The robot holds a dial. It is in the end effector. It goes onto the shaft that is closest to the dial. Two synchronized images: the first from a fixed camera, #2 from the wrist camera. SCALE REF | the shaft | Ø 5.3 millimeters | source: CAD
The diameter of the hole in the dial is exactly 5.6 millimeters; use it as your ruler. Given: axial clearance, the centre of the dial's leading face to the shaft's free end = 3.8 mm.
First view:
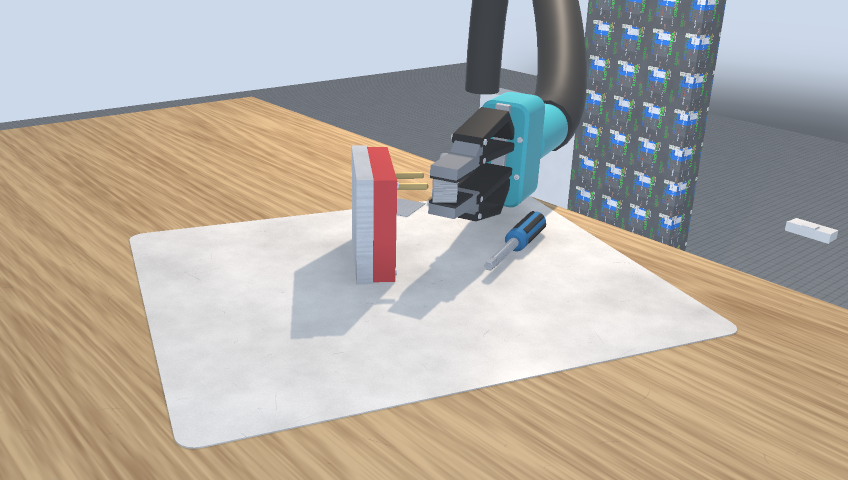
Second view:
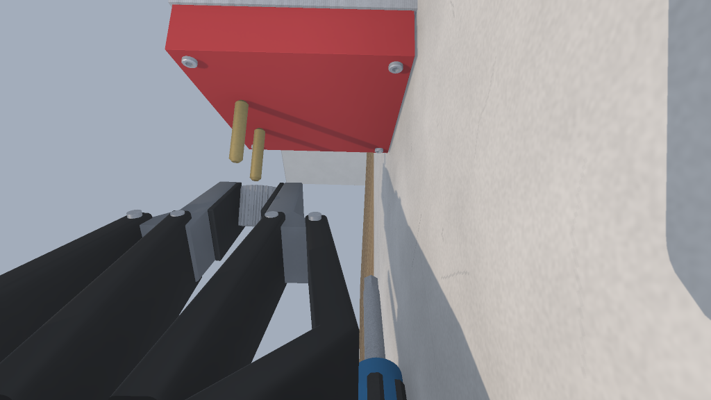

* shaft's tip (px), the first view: (428, 186)
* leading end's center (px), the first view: (432, 190)
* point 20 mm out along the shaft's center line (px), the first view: (453, 185)
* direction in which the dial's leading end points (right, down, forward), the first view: [-1.00, -0.01, -0.05]
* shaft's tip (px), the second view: (255, 180)
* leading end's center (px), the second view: (261, 188)
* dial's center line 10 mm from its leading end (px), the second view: (260, 208)
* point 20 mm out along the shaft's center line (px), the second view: (251, 221)
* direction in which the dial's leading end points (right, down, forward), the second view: [0.03, -0.99, 0.13]
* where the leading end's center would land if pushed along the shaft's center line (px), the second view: (262, 180)
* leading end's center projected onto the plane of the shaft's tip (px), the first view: (427, 190)

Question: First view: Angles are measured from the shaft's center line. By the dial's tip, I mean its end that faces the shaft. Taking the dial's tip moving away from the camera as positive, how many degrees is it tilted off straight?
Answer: 5°
